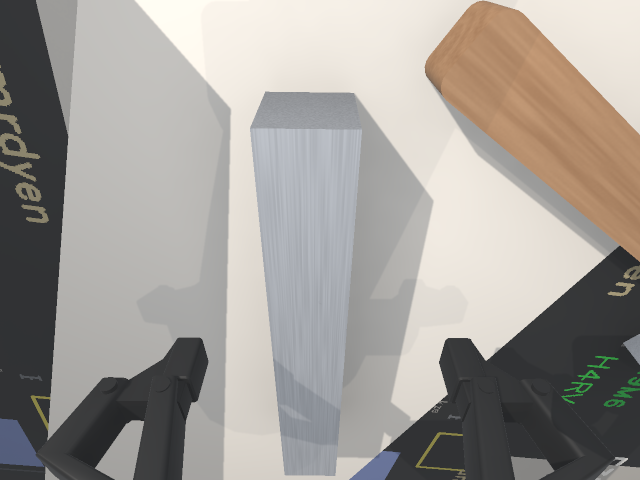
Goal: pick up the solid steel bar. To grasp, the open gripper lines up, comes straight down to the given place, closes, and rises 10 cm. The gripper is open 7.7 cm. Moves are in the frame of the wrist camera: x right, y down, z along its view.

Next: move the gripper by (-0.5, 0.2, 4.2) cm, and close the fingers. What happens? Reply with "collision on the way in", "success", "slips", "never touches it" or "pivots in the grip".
success

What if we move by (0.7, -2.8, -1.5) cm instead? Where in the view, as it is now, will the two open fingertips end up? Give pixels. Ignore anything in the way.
(216, 269) and (483, 269)

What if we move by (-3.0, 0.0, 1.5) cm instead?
(136, 338) and (347, 339)

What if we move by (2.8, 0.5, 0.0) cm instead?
(289, 366) and (525, 367)
